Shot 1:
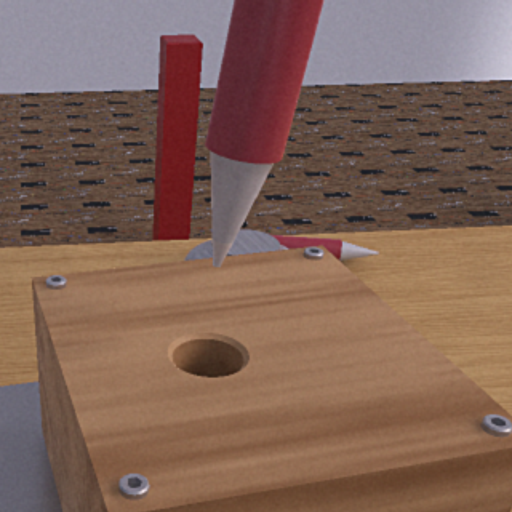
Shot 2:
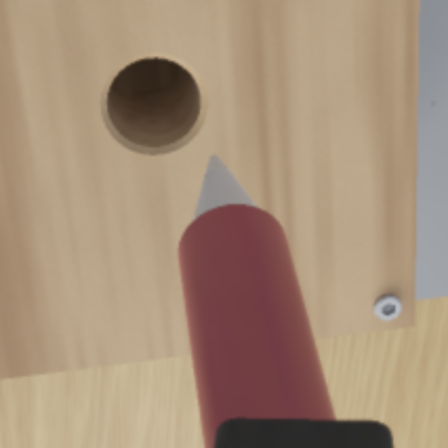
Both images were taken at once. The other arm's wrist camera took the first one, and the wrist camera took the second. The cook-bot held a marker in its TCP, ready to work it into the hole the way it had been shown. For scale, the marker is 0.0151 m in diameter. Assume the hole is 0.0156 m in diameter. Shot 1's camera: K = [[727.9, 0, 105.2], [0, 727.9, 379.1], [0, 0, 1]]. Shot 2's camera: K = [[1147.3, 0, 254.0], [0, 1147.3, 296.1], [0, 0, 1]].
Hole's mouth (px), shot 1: (208, 353)
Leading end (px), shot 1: (216, 265)
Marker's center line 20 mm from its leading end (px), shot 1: (238, 174)
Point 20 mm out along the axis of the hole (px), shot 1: (216, 270)
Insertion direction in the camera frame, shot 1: [0.00, 0.81, 0.58]
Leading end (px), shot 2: (214, 158)
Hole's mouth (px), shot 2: (154, 105)
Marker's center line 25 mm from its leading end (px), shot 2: (233, 252)
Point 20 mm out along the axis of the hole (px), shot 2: (163, 152)
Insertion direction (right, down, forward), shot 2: [-0.14, -0.49, 0.86]
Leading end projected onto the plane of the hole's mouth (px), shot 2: (202, 118)
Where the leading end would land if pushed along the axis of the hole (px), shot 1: (210, 333)
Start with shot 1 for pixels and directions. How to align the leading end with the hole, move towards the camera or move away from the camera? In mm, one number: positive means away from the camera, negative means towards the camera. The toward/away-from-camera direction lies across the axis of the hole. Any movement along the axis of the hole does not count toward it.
-8.4
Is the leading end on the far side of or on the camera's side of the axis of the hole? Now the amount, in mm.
8.4 mm to the far side
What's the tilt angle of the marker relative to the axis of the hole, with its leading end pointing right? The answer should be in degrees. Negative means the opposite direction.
-7
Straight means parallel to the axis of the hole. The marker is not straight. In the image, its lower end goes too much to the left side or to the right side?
left
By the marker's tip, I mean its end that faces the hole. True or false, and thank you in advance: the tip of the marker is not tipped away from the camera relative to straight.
True
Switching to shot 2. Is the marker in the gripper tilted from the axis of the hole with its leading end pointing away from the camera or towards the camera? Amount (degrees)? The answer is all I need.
7° towards
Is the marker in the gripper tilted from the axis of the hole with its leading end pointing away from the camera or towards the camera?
Towards
